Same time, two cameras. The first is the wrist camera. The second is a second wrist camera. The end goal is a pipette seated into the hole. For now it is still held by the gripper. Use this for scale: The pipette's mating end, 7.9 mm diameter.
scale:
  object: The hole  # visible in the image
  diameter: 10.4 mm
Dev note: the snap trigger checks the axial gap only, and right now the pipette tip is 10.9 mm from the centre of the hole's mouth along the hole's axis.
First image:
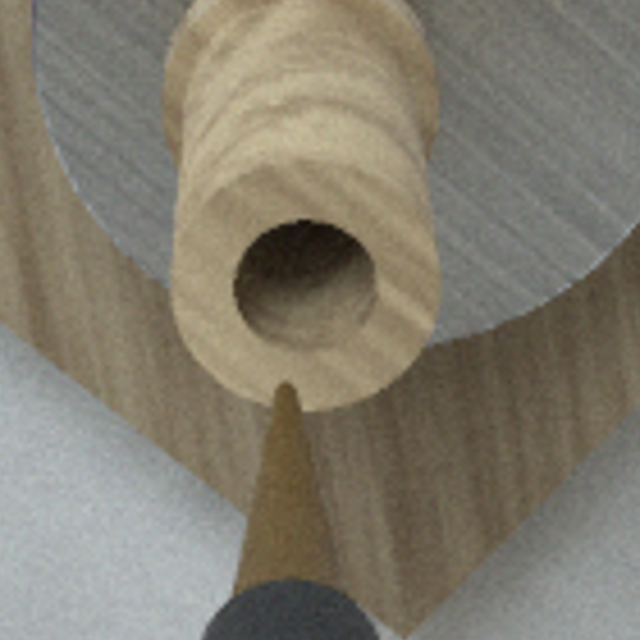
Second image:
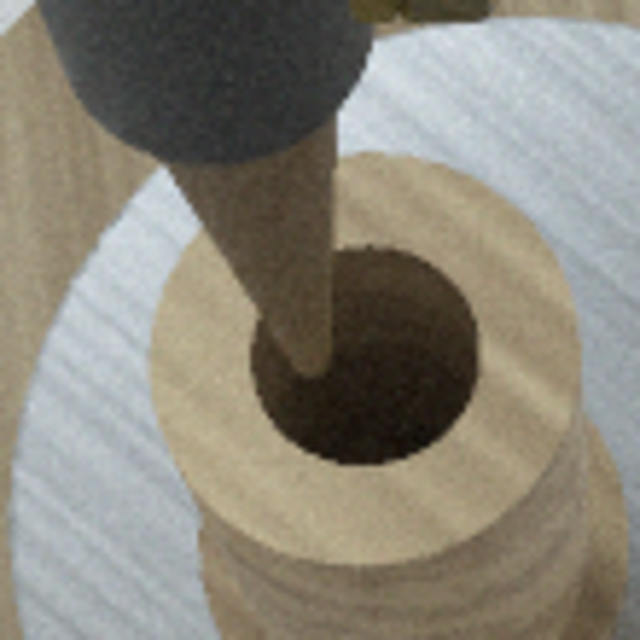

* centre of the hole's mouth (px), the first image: [305, 287]
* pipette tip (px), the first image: [285, 392]
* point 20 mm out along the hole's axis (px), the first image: [309, 409]
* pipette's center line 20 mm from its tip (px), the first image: [288, 522]
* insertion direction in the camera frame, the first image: [0.01, -0.29, 0.96]
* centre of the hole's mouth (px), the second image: [366, 355]
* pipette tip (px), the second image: [311, 359]
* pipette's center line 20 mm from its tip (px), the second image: [266, 199]
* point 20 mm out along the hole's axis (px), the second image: [330, 223]
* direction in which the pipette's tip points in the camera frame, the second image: [-0.08, 0.33, 0.94]
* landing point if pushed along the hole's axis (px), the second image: [331, 423]
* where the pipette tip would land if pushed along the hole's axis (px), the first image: [284, 327]
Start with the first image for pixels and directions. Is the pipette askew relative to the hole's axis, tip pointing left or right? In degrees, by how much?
0°
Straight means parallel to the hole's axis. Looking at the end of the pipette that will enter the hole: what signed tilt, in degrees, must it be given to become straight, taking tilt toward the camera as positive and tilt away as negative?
2°
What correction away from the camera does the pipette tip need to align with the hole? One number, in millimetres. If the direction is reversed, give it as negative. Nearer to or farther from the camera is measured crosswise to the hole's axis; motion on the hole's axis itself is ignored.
-3
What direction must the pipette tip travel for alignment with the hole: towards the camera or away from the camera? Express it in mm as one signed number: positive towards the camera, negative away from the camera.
3
